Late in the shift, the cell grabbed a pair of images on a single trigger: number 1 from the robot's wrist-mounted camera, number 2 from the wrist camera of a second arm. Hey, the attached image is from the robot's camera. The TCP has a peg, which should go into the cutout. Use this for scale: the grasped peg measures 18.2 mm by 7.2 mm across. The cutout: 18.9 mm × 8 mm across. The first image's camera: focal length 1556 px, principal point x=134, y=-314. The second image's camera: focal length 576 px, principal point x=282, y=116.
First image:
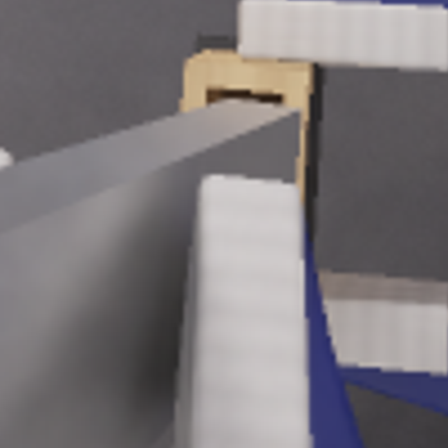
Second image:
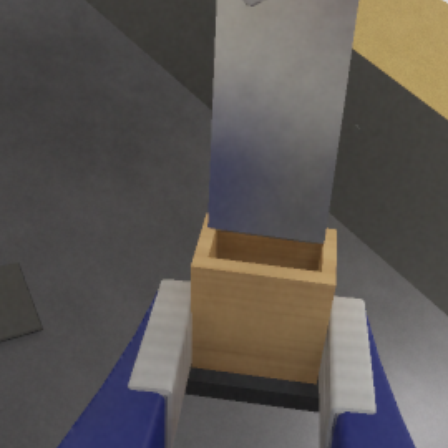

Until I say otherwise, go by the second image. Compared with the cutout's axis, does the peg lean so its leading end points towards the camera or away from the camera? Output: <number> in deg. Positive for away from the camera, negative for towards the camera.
-9
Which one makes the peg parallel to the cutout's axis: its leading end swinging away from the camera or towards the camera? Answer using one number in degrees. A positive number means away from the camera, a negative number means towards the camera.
9
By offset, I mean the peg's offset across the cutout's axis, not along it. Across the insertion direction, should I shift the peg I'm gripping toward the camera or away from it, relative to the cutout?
I should shift it away from the camera.
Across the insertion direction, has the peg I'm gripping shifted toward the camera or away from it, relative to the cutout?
It has shifted toward the camera.
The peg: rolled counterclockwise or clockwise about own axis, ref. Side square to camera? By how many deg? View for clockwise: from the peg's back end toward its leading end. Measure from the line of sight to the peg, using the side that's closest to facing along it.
Clockwise, 4°
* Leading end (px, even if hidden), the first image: x=260, y=198
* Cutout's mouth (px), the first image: x=238, y=186
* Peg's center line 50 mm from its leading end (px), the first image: x=109, y=293
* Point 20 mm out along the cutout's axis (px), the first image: x=225, y=214
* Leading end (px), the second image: x=268, y=228
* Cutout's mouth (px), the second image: x=267, y=247
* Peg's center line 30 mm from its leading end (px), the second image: x=284, y=49
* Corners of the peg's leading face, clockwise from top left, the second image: x=222, y=213, x=317, y=226, x=316, y=244, x=216, y=230
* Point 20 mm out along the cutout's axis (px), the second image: x=276, y=153
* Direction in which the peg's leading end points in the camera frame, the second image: [-0.09, 0.91, 0.41]
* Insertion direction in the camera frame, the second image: [-0.08, 0.83, 0.55]
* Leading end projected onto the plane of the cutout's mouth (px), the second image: x=265, y=257
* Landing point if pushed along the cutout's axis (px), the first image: x=263, y=189
